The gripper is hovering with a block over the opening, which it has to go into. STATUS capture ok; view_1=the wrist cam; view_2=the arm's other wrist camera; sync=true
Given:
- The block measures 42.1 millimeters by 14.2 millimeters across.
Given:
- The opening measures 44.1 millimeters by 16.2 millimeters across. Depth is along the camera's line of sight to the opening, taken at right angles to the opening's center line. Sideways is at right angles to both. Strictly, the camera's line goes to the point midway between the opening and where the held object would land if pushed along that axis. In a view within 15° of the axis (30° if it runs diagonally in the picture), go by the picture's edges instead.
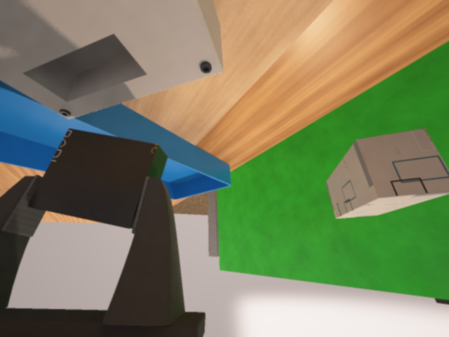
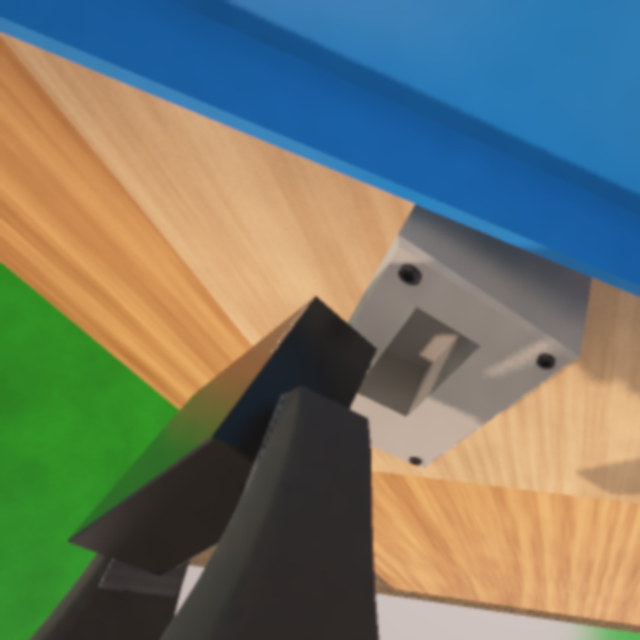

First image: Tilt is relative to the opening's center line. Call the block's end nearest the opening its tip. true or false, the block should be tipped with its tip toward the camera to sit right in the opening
false

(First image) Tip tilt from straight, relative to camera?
12° toward the camera.

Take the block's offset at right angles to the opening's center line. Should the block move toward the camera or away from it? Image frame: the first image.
toward

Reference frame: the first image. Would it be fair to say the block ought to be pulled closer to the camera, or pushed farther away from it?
pulled

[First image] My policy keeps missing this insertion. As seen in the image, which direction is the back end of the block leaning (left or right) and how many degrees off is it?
Left, 8 degrees

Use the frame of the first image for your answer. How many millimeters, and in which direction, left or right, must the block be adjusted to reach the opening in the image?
18.2 mm, left
